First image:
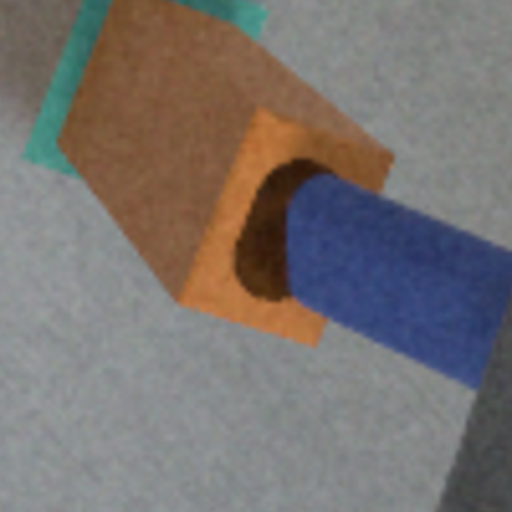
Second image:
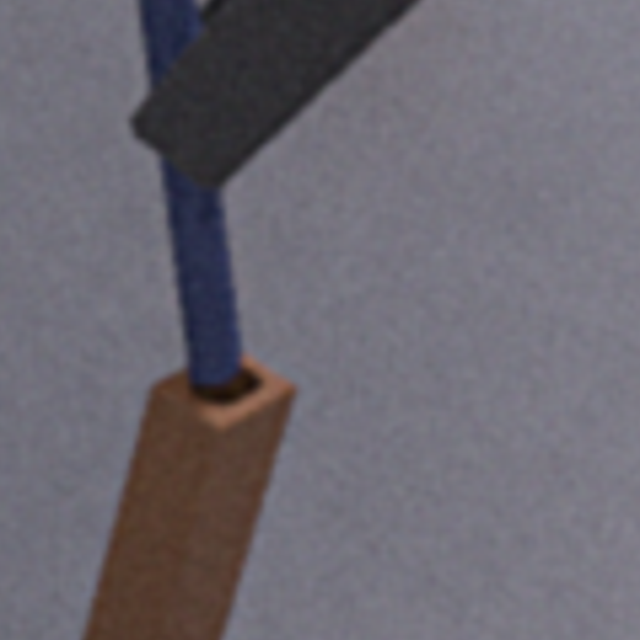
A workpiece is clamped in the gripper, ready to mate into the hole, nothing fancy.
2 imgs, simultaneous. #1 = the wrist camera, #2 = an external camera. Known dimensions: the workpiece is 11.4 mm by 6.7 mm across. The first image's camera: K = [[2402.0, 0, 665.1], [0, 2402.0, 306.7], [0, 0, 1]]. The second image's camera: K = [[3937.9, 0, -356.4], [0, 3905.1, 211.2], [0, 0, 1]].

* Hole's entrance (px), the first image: (288, 230)
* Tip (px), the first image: (321, 242)
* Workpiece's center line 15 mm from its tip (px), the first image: (440, 296)
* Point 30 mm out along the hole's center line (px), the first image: (405, 350)
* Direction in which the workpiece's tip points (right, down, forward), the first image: [-0.70, -0.29, 0.65]
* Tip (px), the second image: (216, 364)
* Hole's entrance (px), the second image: (225, 384)
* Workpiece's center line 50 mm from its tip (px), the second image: (171, 33)
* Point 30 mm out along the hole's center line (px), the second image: (275, 207)
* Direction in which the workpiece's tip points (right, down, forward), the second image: [0.18, 0.89, 0.41]
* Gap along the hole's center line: 2.4 mm
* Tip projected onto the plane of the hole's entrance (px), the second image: (212, 377)
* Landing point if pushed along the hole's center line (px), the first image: (313, 234)
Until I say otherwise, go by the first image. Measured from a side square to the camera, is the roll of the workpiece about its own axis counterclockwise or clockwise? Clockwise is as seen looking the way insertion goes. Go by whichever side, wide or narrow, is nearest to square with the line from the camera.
Counterclockwise
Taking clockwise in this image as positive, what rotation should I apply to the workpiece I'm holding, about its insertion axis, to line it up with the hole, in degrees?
+27.4°
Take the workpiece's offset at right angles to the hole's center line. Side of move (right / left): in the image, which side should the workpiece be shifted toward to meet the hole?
Left
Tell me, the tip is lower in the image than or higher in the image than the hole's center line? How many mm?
Lower, 0.6 mm
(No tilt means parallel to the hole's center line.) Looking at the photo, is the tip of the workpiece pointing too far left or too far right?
It's pointing too far left.
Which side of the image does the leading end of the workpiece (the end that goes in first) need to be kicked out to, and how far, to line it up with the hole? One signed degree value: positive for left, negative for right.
-20.5°
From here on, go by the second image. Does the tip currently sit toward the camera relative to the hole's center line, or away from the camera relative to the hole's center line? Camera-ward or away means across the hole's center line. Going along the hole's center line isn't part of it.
Away
